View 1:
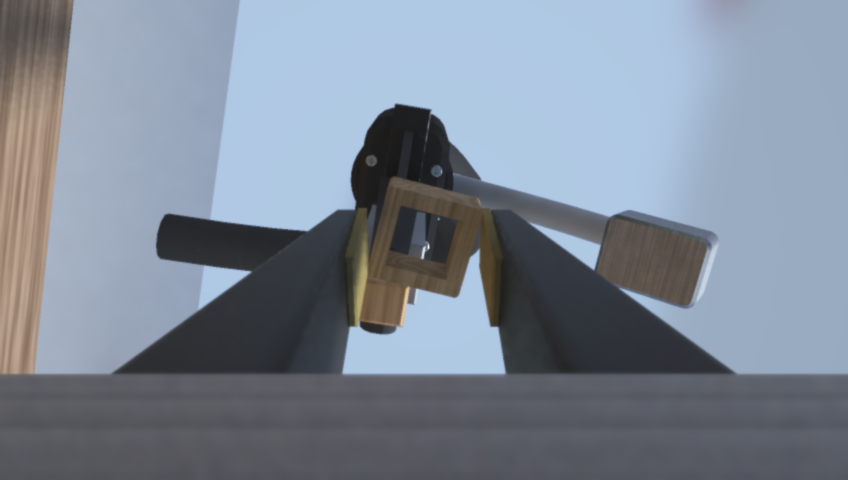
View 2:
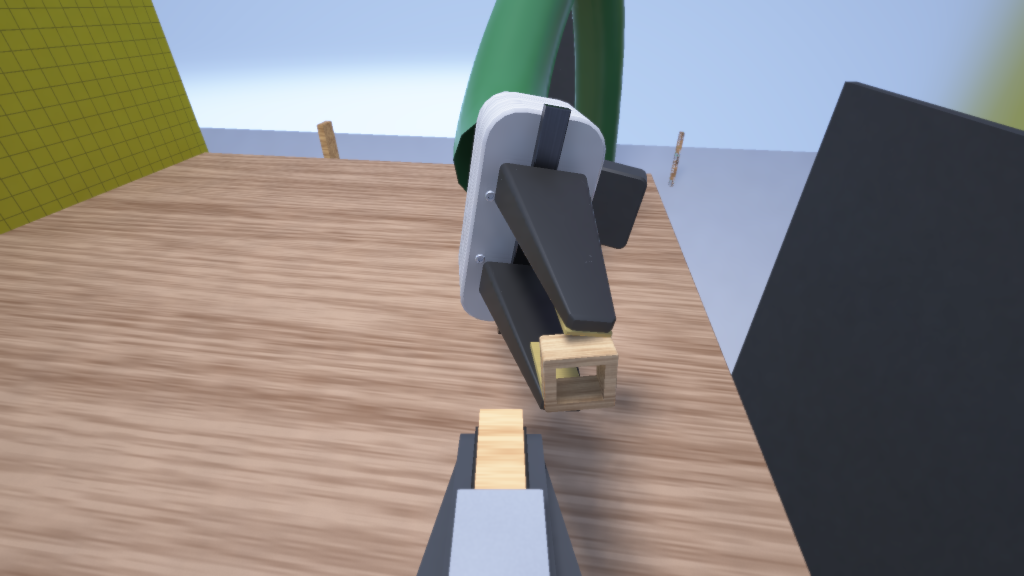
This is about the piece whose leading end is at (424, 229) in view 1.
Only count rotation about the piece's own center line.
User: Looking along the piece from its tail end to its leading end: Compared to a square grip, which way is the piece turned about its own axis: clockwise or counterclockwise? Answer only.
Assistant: clockwise
